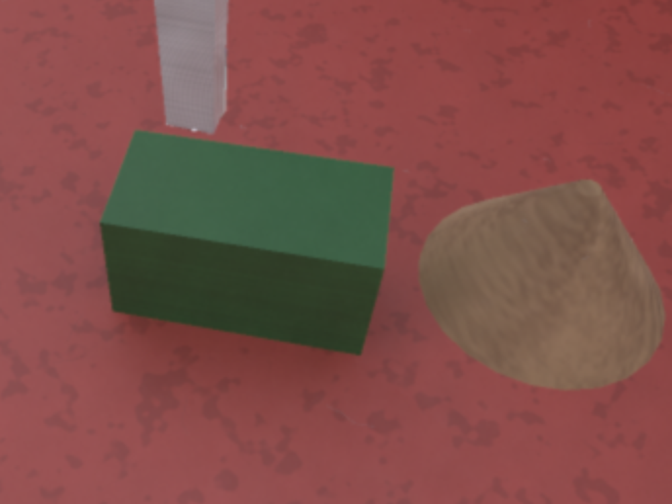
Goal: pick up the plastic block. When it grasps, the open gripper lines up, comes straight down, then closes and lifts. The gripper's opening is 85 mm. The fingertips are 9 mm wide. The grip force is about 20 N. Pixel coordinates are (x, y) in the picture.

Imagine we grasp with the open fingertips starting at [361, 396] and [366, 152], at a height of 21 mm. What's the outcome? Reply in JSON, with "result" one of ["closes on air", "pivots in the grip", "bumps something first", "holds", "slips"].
{"result": "holds"}
